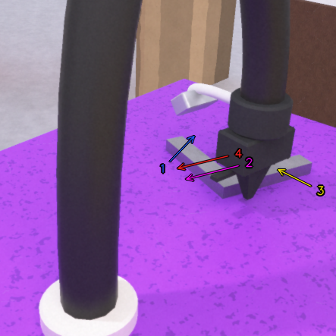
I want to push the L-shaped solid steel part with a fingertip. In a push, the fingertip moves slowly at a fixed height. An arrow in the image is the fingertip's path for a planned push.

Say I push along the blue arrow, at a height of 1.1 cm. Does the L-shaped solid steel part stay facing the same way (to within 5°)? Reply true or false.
false
